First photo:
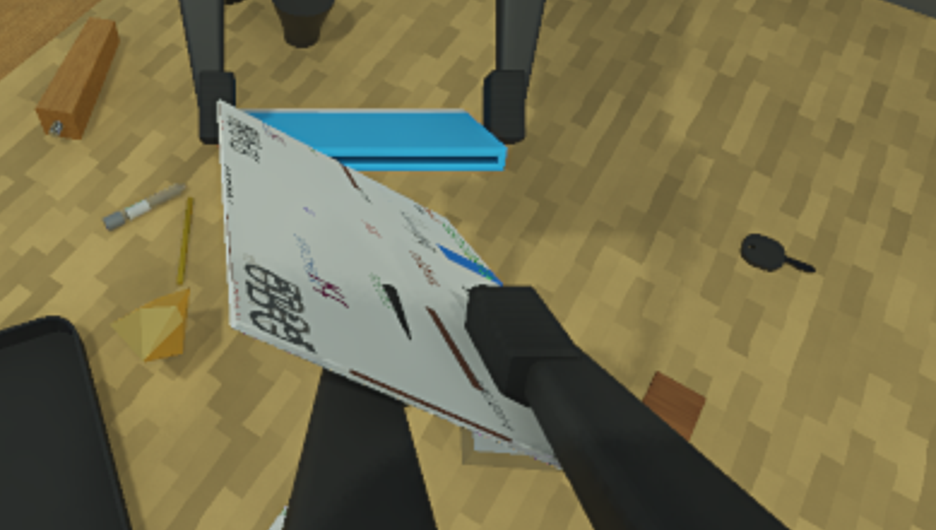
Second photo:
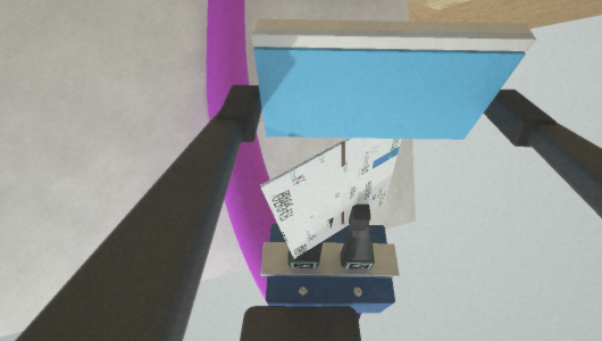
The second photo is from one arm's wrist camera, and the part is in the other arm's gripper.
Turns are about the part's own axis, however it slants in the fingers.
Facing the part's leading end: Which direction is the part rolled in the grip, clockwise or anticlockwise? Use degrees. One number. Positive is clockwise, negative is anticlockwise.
-29

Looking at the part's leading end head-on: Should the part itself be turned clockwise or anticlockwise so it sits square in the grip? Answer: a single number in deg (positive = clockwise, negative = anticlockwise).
+29

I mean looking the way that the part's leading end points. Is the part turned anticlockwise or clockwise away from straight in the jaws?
clockwise

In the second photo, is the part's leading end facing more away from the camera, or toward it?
toward
